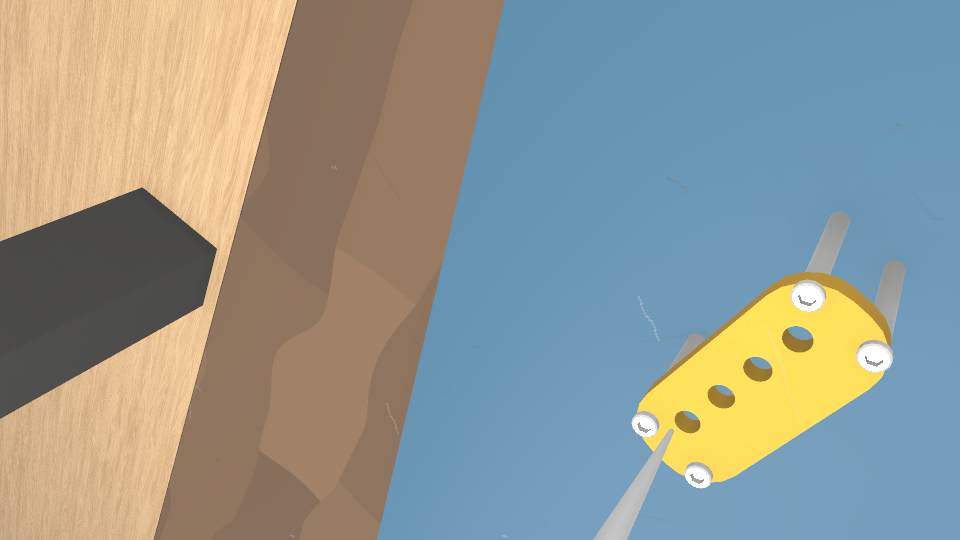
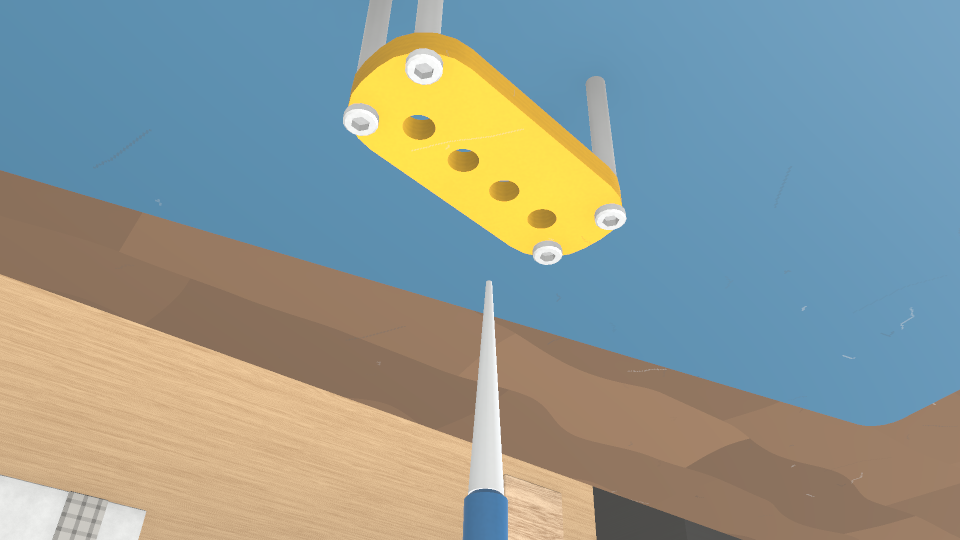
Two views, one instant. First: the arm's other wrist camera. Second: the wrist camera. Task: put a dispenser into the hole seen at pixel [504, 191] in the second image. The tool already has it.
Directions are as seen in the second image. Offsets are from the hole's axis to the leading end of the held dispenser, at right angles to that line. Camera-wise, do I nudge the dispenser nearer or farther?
nearer

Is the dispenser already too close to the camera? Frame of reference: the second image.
No

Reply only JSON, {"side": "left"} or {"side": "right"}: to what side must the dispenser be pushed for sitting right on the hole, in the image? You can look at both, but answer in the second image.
{"side": "right"}
